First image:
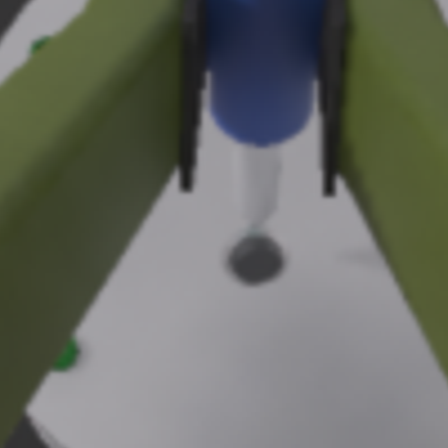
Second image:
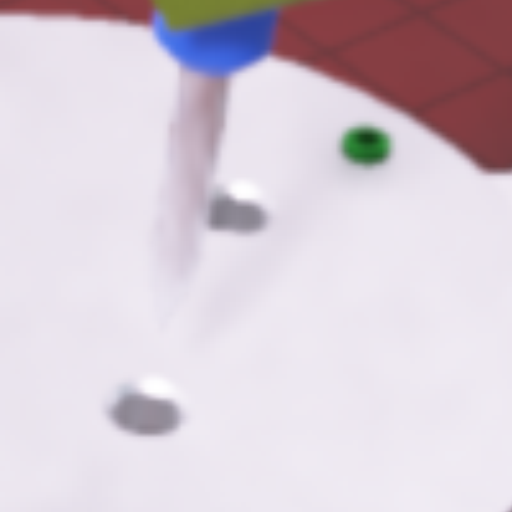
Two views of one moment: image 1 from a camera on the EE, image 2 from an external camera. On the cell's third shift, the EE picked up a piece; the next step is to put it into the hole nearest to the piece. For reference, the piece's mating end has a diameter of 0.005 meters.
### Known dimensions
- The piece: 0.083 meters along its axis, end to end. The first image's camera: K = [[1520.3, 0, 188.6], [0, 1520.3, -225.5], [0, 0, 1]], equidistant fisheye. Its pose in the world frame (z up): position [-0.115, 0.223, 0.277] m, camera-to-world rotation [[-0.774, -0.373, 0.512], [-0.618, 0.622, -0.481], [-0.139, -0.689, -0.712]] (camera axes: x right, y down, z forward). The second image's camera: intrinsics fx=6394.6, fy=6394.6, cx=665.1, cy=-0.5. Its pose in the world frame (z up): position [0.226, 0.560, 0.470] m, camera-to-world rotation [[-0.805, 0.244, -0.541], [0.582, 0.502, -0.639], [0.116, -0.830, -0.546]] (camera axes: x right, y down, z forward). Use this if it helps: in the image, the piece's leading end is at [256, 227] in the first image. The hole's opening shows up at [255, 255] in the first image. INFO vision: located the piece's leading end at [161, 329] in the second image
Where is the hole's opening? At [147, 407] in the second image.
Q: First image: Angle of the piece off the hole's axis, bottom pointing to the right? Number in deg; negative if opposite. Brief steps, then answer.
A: Bottom at [256, 227]
30 mm back along its center line: [261, 105]
If it were straight, that would be at [226, 97]
The difference has a component of 32.0 px to the right
At about 9.75 px/mm, that's 32.0 / 9.75 = 3.3 mm
Its tail end leans asin(3.3 / 30) = 6° that way, so its bottom points to the left
So: -6
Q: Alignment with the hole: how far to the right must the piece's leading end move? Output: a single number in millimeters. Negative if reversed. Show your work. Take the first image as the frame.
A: Bottom at [256, 227], hole at [255, 255]
Gap along the axis ≈ 8.7 mm
Pushed straight in, it lands at [263, 258]
Its miss has a component of 7.0 px to the right
Scale that way ≈ 8.08 px/mm
Offset = 7.0 / 8.08 = 0.9 mm
So: -0.9
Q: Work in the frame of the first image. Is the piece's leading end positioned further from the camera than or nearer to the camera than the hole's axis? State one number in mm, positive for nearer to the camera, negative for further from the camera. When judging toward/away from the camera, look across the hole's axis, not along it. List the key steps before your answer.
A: The first image: bottom at [256, 227], hole at [255, 255]
The second image: bottom at [161, 329], hole at [147, 407]
Let g be the gap along the axis, d the offset away from the first image's camera, and s the offset to the right in the first image
s ≈ 0.9 mm
In the first image it looks 3.3 mm out along the axis: 0.44 g + 0.9 d = 3.3
In the second image it looks 7.4 mm out along the axis: 0.8 g + 0.06 d + 0.6 s = 7.4
Solving: g = 8.6 mm, d = -0.5 mm
So: 0.5
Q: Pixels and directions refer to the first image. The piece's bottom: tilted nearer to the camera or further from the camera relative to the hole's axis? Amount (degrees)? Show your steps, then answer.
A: Bottom at [256, 227]
30 mm back along its center line: [261, 105]
If it were straight, that would be at [226, 97]
The difference has a component of 14.7 px nearer to the camera
At about 8.19 px/mm, that's 14.7 / 8.19 = 1.8 mm
Its tail end leans asin(1.8 / 30) = 3° that way, so its bottom points further from the camera
So: 3° further
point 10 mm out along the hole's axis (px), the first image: [247, 219]
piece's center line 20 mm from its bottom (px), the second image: [194, 144]
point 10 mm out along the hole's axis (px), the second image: [155, 322]
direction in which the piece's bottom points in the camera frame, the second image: [-0.18, 0.87, 0.45]
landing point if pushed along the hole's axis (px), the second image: [154, 403]
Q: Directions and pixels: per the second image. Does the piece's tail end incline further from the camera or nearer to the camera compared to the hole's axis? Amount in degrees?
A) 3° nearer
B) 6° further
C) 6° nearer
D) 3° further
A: B
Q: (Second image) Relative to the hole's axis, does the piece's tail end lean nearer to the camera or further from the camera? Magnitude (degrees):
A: 6° further
